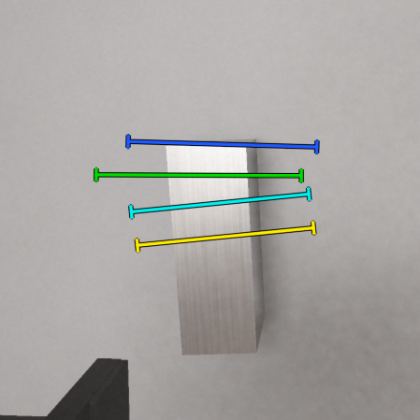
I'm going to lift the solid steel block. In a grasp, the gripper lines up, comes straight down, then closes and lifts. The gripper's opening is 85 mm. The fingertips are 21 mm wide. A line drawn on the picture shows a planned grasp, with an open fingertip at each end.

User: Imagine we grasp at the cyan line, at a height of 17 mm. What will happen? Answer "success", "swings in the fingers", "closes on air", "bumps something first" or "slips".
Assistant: success
